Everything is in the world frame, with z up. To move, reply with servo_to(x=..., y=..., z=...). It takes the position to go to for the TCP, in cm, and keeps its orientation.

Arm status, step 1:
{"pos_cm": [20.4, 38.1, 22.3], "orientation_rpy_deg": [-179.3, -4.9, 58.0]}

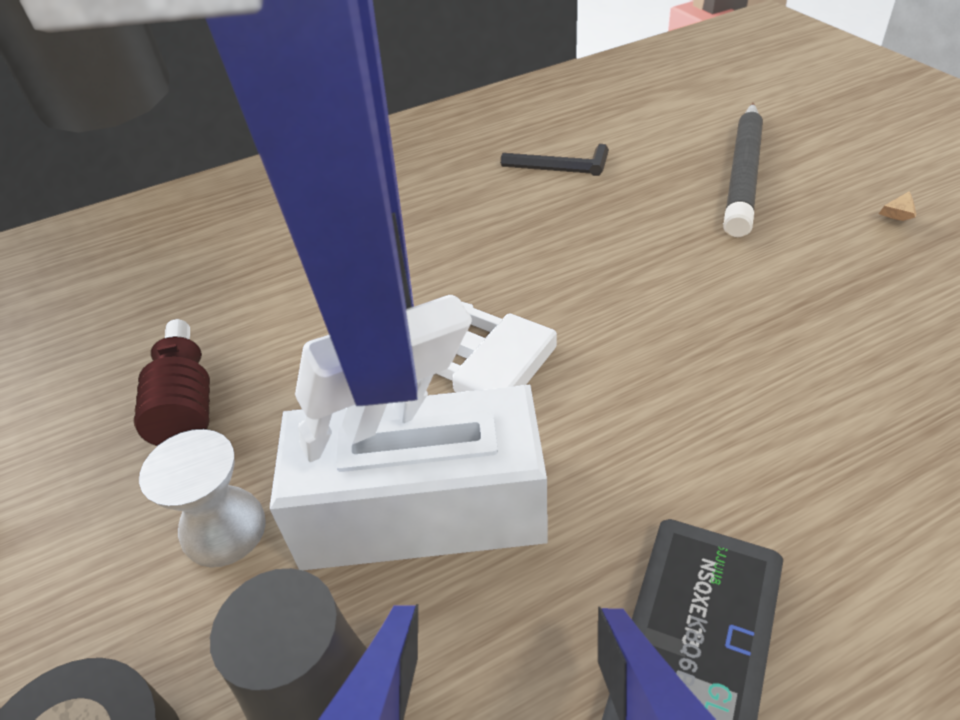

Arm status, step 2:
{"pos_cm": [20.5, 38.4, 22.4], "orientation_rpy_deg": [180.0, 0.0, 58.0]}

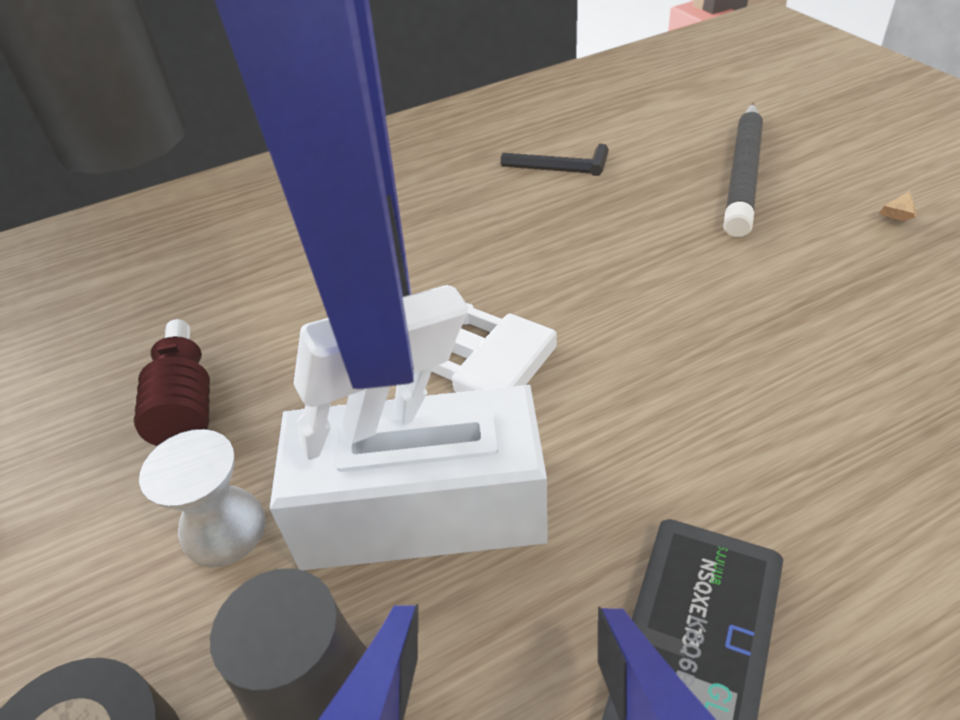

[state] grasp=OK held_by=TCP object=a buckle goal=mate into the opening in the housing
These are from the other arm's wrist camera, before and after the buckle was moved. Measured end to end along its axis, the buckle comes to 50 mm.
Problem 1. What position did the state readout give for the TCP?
[20.5, 38.4, 22.4]

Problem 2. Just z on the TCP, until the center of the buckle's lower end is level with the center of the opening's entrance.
servo_to(x=20.5, y=38.4, z=21.8)

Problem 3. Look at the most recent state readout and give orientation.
[180.0, 0.0, 58.0]

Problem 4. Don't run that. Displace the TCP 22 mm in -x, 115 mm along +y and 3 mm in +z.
servo_to(x=18.3, y=49.9, z=22.7)
